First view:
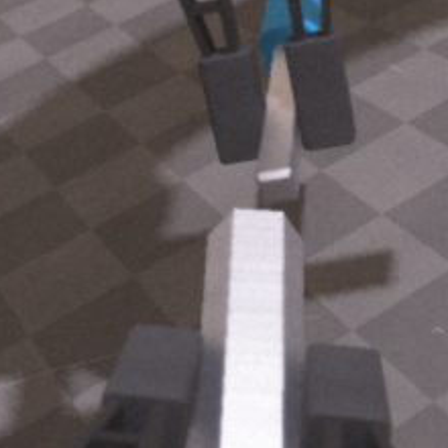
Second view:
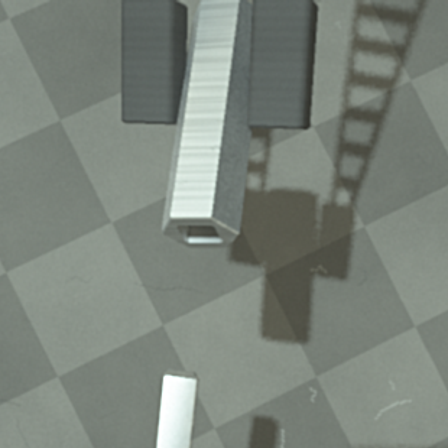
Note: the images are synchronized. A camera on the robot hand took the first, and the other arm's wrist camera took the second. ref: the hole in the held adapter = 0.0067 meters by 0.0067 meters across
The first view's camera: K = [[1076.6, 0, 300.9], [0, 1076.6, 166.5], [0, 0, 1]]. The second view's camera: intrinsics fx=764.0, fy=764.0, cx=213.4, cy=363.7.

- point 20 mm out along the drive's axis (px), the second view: (193, 261)
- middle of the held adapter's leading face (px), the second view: (199, 234)
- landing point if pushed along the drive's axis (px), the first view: (265, 161)
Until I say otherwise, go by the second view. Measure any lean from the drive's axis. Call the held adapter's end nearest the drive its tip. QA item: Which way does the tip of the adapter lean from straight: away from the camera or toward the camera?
The tip leans 18° toward the camera.
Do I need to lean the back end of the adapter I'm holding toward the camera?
Yes.
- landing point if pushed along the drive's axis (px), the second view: (184, 373)
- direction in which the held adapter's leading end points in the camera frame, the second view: [-0.12, 0.96, -0.26]
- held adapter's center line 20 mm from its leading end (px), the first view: (252, 348)
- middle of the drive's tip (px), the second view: (181, 371)
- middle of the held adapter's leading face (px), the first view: (255, 236)
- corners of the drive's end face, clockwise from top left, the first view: (258, 179), (288, 174), (294, 200), (264, 205)
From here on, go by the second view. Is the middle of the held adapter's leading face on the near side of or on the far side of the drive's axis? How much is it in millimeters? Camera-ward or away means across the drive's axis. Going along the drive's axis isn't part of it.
6 mm to the near side
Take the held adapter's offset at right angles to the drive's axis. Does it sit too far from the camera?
No.
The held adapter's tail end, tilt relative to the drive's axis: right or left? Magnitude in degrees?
1 degree right
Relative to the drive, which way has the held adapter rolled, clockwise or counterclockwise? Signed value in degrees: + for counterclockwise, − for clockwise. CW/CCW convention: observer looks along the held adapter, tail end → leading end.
-17
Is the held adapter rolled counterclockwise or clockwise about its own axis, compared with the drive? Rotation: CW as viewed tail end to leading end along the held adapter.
clockwise
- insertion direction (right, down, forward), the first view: [0.03, -0.47, 0.88]
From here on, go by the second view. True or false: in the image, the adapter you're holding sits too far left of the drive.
False
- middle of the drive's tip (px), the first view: (276, 190)
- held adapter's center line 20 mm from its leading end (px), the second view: (213, 132)
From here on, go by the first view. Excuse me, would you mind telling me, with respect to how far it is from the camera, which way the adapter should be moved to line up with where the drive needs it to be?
Farther from the camera
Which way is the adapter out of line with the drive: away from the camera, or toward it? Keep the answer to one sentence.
It is out of line toward the camera.
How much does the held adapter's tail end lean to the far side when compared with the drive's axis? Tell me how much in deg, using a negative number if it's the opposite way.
+17
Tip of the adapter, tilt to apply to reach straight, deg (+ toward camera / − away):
-17°
